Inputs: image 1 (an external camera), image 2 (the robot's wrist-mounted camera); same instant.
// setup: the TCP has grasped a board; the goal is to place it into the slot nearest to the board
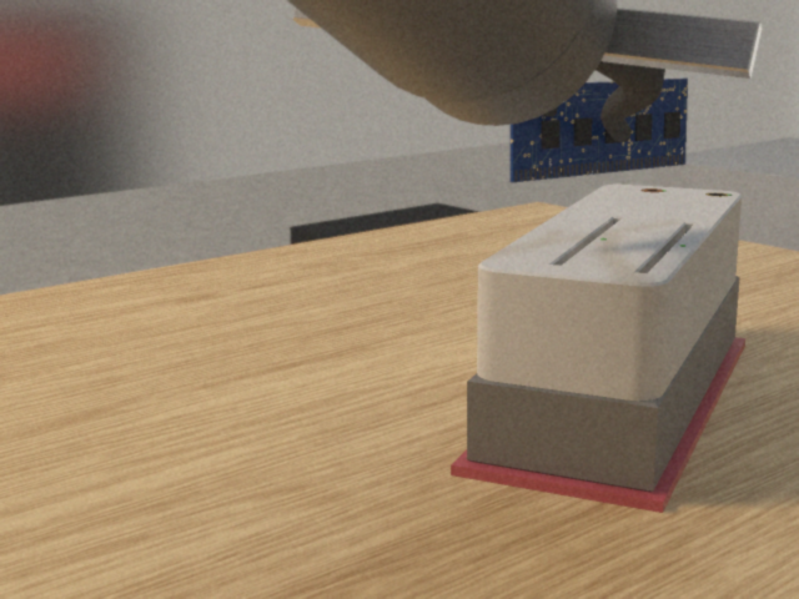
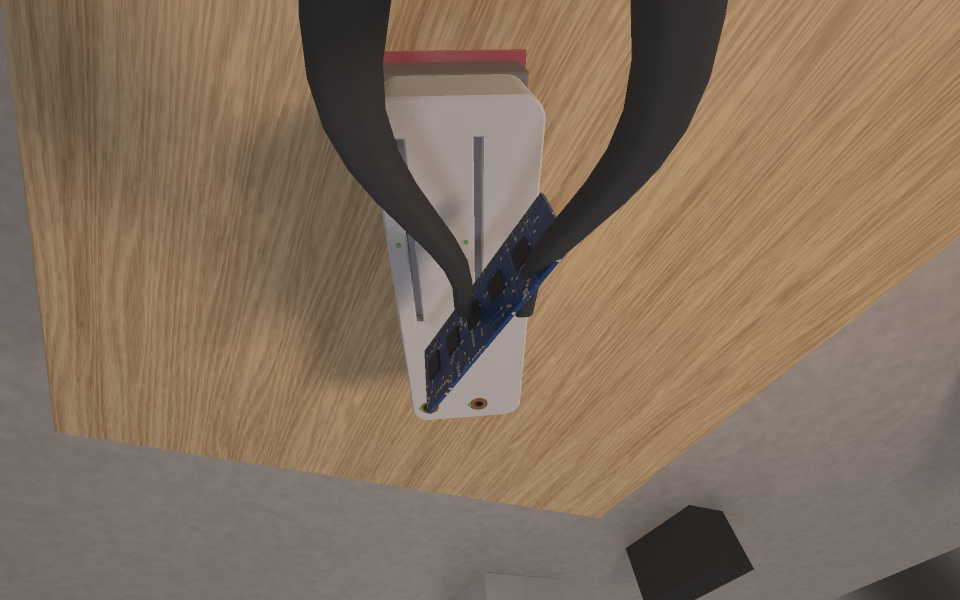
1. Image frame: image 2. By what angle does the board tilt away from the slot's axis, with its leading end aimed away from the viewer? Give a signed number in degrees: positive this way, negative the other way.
-3.0
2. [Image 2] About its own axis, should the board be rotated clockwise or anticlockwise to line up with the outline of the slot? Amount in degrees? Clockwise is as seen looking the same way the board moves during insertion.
31.8° anticlockwise
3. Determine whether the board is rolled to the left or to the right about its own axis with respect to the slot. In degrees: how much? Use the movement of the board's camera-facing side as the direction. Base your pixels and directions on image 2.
31.8° right
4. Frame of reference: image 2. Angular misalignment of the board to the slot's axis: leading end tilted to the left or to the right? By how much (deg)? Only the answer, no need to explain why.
1.9° left
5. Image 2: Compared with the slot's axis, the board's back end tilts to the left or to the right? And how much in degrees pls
1.9° right
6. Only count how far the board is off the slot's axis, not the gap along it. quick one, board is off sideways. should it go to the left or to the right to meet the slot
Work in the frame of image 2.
to the right
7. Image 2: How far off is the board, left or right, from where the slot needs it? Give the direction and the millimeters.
3.1 mm left
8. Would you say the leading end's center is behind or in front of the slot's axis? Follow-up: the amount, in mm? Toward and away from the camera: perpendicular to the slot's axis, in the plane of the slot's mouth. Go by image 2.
3.8 mm behind
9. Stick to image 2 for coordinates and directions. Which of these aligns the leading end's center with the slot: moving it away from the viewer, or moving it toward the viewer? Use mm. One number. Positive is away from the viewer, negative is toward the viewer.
-3.8
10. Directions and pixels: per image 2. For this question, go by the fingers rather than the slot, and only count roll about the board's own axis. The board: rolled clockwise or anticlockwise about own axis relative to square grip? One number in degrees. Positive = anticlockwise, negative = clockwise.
-32.2
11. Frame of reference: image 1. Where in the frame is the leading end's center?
[602, 173]
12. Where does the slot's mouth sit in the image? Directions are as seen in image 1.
[589, 238]
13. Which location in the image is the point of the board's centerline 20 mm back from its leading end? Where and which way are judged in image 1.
[603, 113]
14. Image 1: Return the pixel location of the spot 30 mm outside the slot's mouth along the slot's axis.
[592, 150]
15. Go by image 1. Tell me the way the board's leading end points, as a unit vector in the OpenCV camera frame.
[0.03, 0.98, 0.21]
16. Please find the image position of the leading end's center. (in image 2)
[476, 282]
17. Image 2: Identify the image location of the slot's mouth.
[478, 241]
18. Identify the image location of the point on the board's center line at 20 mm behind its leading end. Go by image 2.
[484, 319]
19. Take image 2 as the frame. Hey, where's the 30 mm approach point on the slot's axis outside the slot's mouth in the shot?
[486, 285]
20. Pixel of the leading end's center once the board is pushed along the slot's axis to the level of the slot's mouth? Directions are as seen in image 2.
[471, 251]
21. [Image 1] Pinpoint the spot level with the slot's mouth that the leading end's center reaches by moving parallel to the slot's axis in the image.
[600, 236]
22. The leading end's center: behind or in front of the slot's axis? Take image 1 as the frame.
behind
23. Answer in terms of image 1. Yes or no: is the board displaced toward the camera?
No
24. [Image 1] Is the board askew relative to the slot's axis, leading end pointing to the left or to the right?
right
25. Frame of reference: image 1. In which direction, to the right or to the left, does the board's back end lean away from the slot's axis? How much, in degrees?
1.5° left
